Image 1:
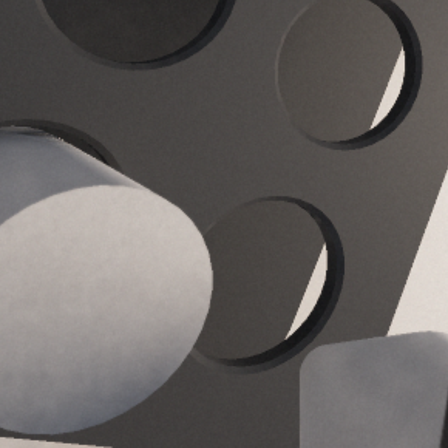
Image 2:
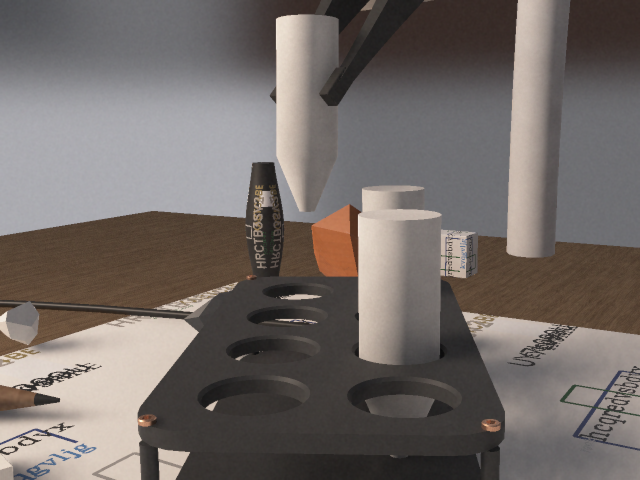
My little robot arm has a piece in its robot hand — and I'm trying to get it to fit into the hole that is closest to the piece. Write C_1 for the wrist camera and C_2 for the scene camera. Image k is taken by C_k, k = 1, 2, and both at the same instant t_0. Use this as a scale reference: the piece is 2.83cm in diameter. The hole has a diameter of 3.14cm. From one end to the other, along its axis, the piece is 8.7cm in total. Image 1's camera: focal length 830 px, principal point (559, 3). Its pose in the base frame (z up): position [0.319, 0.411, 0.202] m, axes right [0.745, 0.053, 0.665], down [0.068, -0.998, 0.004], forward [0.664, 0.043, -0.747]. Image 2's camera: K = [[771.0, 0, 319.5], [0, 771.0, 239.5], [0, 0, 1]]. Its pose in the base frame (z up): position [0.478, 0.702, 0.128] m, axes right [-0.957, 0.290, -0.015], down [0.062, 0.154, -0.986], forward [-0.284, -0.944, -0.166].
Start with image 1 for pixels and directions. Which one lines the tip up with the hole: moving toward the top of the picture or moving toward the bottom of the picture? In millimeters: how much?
up, 2.1 mm
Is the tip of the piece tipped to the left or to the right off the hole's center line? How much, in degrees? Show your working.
Tip at (321, 367)
20 mm back along its center line: (383, 423)
If it were straight, that would be at (387, 416)
The difference has a component of 4.5 px to the left
At about 6.95 px/mm, that's 4.5 / 6.95 = 0.6 mm
Its tail end leans asin(0.6 / 20) = 2° that way, so its tip points to the right
Answer: right, 2°
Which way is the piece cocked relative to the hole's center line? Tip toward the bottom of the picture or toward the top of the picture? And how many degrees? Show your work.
Tip at (321, 367)
20 mm back along its center line: (383, 423)
If it were straight, that would be at (387, 416)
The difference has a component of 5.0 px toward the bottom of the picture
At about 7.32 px/mm, that's 5.0 / 7.32 = 0.7 mm
Its tail end leans asin(0.7 / 20) = 2° that way, so its tip points toward the top of the picture
Answer: up, 2°
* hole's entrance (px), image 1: (264, 284)
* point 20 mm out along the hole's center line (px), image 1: (310, 313)
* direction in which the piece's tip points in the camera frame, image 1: [-0.64, -0.04, 0.77]
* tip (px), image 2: (307, 211)
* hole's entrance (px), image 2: (297, 290)
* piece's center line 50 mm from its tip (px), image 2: (307, 102)
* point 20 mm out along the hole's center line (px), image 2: (297, 248)
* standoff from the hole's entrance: 37.0 mm
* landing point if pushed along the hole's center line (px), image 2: (308, 288)
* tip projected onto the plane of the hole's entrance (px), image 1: (232, 302)
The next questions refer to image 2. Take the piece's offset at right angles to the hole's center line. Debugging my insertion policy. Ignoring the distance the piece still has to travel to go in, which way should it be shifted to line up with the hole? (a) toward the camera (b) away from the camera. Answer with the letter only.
a
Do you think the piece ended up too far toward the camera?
No
